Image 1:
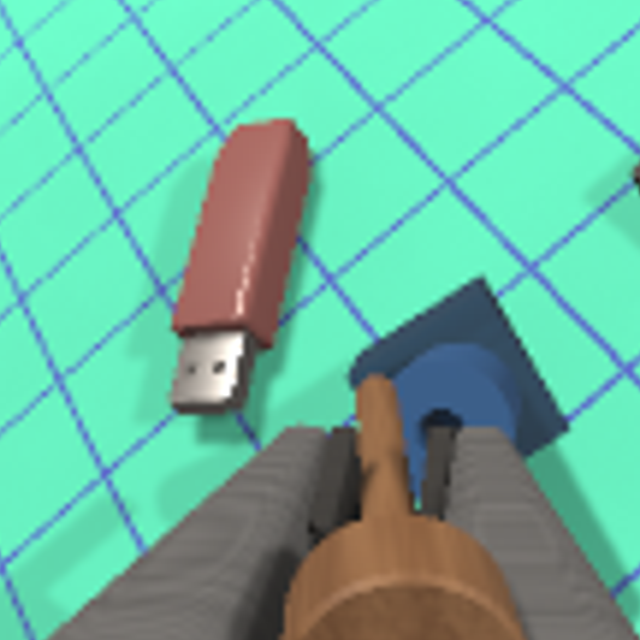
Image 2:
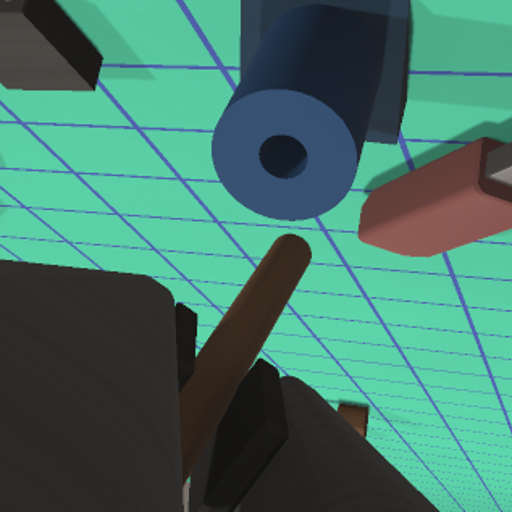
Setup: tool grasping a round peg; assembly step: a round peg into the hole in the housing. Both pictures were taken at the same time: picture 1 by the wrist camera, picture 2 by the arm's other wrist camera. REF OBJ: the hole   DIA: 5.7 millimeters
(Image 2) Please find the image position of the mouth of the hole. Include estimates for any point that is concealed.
(283, 156)
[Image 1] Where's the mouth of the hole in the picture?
(441, 433)
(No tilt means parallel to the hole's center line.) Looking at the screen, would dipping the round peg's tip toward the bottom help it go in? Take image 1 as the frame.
Yes
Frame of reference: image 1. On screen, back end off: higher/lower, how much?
Lower, 8°
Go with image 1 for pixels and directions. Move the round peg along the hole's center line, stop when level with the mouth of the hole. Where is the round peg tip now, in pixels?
(385, 388)
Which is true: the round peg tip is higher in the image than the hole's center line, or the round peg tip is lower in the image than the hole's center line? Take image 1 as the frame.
Higher
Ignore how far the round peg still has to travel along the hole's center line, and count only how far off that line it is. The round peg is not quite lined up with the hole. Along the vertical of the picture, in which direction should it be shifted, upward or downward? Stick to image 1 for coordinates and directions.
Downward
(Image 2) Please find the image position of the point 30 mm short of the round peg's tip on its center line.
(213, 378)
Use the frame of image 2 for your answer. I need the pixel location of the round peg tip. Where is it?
(291, 253)
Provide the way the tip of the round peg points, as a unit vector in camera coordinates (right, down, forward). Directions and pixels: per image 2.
[0.28, -0.24, 0.93]
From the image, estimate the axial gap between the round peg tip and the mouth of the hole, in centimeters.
0.8 cm
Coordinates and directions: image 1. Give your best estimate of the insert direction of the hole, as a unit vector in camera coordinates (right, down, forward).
[-0.01, -0.04, 1.00]
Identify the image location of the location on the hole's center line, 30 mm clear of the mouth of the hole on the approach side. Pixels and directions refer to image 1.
(413, 479)
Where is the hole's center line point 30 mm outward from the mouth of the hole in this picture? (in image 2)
(222, 311)
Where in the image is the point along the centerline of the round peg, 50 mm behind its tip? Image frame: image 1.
(393, 564)
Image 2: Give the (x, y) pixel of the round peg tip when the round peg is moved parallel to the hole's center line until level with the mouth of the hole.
(302, 218)
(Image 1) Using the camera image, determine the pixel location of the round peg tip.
(377, 396)
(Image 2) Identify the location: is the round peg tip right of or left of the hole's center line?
Right
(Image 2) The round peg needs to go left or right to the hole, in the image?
Left
